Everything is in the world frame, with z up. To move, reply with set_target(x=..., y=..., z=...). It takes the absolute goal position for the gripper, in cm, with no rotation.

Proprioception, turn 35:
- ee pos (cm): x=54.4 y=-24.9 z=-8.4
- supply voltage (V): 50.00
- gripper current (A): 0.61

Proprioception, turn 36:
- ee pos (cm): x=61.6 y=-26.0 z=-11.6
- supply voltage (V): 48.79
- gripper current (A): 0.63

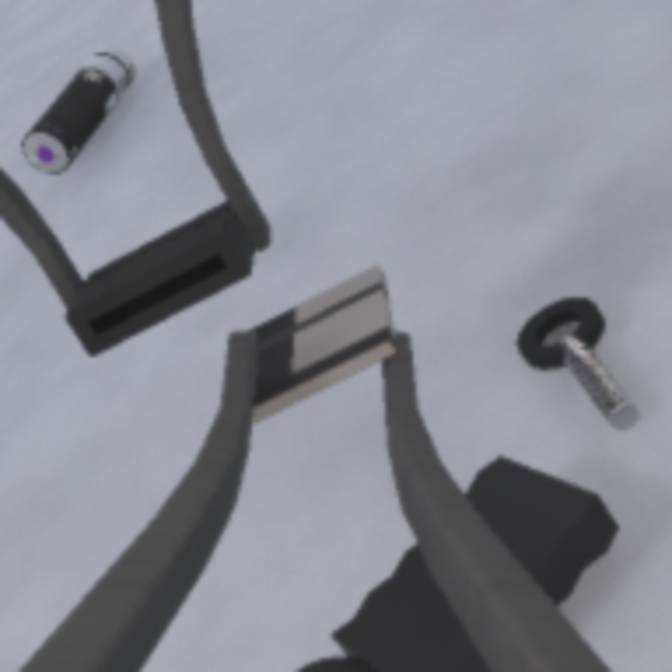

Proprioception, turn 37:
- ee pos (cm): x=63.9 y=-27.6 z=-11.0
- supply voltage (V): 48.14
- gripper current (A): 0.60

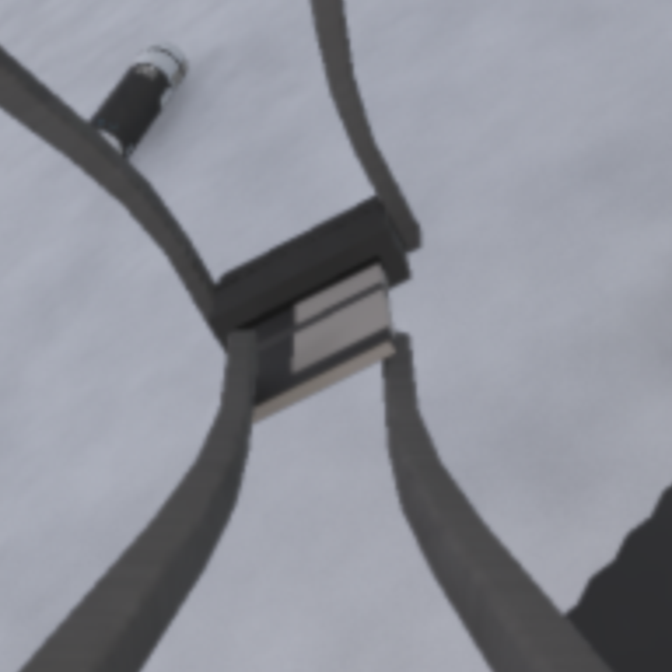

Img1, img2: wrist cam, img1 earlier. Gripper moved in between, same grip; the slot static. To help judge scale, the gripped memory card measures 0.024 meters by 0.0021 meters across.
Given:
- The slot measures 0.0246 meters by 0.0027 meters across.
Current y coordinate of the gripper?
-27.6 cm
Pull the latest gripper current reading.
0.60 A
